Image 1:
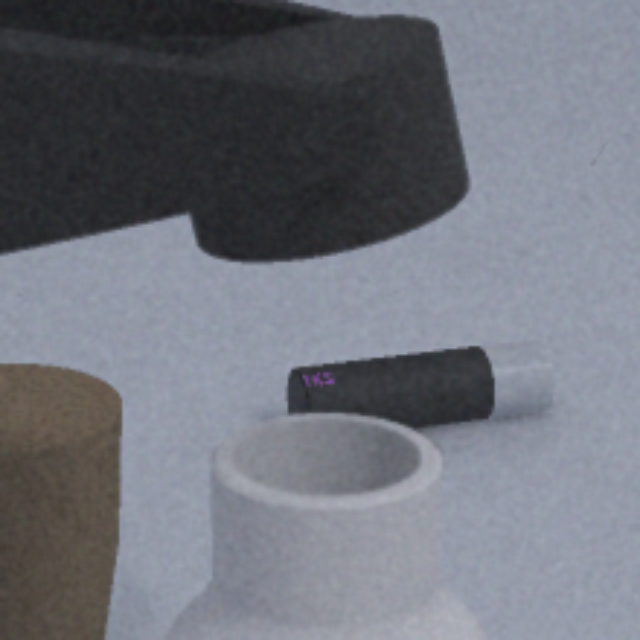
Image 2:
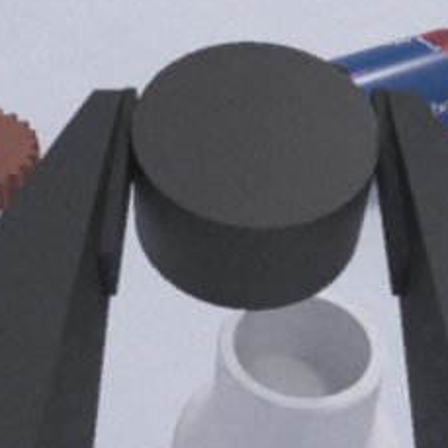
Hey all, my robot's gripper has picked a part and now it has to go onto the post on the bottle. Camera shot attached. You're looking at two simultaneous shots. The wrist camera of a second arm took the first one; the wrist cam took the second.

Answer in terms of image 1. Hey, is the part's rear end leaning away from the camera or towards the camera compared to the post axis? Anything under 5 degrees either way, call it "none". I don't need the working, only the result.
none
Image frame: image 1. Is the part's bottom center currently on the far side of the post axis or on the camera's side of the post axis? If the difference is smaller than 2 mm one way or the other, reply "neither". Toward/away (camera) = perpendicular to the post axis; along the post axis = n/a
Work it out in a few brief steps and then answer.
Image 1: bottom at [333, 212], post at [327, 456]
Image 2: bottom at [247, 214], post at [302, 343]
Let g be the gap along the axis, d the offset away from image 1's camera, and s the offset to the right in image 1
s ≈ 0.6 mm
In image 1 it looks 27.3 mm out along the axis: 0.91 g + 0.4 d = 27.3
In image 2 it looks -9.9 mm across the axis (right is positive): -0.97 d - 0.24 s = -9.9
Solving: g = 25.6 mm, d = 10.1 mm
Answer: Far side
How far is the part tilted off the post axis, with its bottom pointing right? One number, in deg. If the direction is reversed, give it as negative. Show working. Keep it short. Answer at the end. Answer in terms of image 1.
Bottom at [333, 212]
10 mm back along its center line: [314, 127]
If it were straight, that would be at [334, 126]
The difference has a component of 19.8 px left
At about 9.07 px/mm, that's 19.8 / 9.07 = 2.2 mm
Its rear end leans asin(2.2 / 10) = 13° that way, so its bottom points right
Answer: 13
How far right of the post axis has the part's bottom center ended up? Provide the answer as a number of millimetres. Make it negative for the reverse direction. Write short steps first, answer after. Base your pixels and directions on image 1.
Bottom at [333, 212], post at [327, 456]
Gap along the axis ≈ 25.4 mm
Pushed straight on, it lands at [332, 421]
Its miss has a component of 4.9 px right
Scale that way ≈ 8.79 px/mm
Offset = 4.9 / 8.79 = 0.6 mm
Answer: 0.6
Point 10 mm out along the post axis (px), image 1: [327, 373]
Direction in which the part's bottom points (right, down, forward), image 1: [0.19, 0.91, 0.37]
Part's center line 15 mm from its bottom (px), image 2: [254, 143]
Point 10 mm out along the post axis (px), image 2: [308, 296]
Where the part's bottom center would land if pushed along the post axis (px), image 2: [236, 342]
